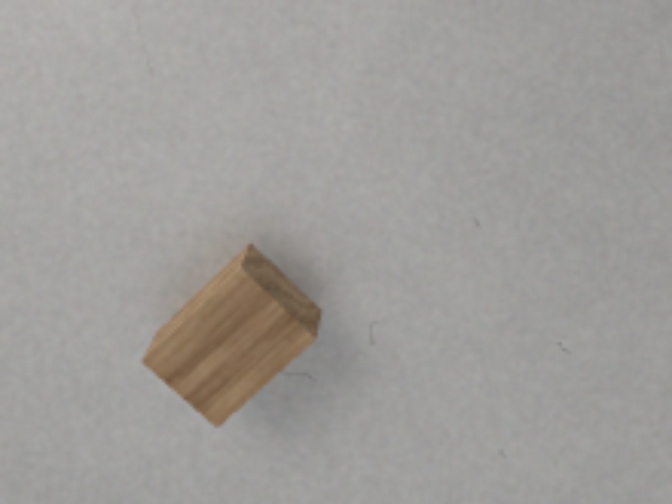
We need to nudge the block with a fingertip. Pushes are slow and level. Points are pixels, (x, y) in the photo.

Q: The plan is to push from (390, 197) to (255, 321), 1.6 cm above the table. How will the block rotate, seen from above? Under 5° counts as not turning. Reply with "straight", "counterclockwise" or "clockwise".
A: straight
